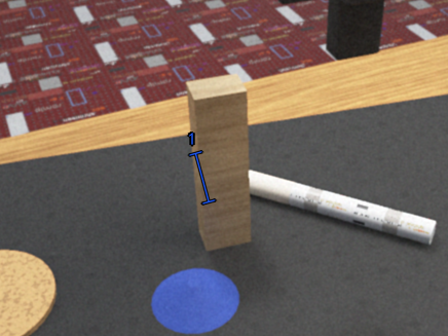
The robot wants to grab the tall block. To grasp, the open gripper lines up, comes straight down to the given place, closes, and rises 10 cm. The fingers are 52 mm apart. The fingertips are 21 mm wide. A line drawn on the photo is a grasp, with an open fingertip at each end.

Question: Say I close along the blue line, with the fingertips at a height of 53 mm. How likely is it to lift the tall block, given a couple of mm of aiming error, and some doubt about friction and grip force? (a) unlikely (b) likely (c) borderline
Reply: b
